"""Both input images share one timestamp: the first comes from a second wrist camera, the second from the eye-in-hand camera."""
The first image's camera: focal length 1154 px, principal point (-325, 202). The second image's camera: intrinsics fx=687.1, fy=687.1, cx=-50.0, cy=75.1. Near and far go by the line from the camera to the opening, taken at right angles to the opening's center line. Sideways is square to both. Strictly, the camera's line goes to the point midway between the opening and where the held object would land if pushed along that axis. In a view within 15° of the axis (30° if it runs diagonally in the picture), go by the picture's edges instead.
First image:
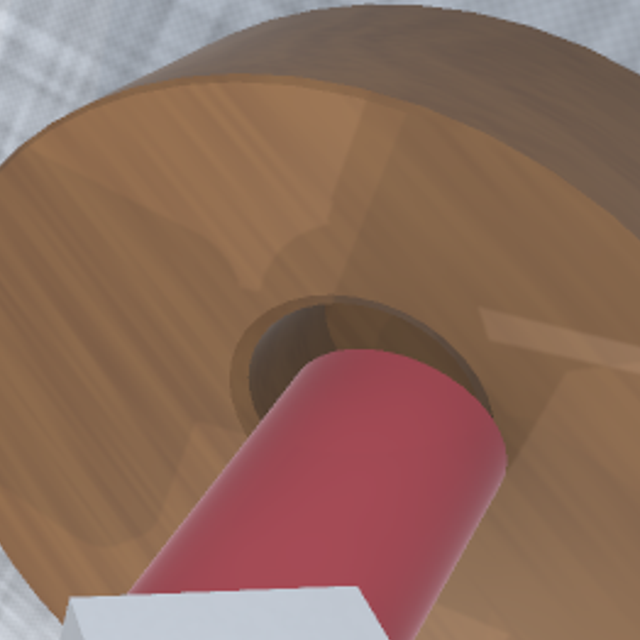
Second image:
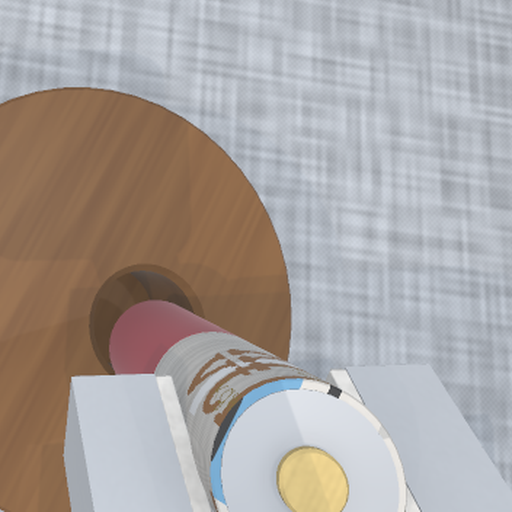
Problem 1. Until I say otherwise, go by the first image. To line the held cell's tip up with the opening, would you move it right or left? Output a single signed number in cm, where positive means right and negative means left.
-0.4
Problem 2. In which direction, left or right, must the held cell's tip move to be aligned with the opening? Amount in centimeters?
left, 0.4 cm
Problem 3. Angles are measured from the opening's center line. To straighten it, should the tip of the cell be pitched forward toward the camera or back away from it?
The tip should be pitched back away from the camera.
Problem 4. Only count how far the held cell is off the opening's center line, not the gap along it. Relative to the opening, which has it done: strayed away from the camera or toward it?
toward
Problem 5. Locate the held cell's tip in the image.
(393, 429)
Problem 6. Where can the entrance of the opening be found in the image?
(352, 407)
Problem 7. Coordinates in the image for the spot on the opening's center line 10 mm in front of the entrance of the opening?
(312, 451)
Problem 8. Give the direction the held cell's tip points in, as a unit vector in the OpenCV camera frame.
[0.71, -0.47, 0.53]
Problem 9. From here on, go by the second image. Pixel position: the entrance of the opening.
(148, 326)
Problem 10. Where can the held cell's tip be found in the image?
(158, 350)
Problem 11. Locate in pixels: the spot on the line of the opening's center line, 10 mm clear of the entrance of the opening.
(170, 334)
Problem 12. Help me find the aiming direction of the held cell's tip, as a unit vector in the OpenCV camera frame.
[0.07, 0.20, 0.98]
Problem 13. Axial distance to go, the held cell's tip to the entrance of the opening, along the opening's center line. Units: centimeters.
0.2 cm
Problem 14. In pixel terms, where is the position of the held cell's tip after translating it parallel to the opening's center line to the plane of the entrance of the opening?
(154, 349)
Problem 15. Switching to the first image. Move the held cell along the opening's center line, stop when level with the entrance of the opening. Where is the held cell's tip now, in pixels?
(399, 421)
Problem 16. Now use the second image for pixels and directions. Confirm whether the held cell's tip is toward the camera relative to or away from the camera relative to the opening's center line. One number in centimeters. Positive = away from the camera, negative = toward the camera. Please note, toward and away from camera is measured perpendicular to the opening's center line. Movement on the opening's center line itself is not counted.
+0.2
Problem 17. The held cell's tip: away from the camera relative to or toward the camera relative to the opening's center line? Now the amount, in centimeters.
away, 0.2 cm
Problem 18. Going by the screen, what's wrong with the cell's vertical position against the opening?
It's low
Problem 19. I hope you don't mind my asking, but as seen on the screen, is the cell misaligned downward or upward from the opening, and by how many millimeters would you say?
Downward, 3 mm
